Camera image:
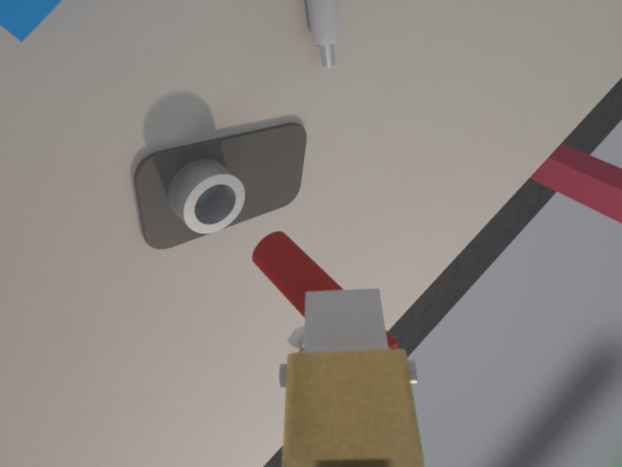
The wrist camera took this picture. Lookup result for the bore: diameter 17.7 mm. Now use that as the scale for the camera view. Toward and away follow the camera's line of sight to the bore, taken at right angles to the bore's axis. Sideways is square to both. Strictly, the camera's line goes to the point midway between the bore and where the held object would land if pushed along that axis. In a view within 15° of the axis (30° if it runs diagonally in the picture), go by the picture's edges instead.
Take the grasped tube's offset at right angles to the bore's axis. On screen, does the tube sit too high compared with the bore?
Yes
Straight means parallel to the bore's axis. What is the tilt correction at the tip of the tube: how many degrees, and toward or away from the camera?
3° away from the camera
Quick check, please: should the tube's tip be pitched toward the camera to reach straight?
No
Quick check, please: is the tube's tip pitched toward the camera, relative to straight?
Yes
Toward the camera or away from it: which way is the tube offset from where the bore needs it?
Away
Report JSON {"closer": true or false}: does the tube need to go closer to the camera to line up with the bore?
{"closer": true}
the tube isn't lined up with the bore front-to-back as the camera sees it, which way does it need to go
forward, toward the camera
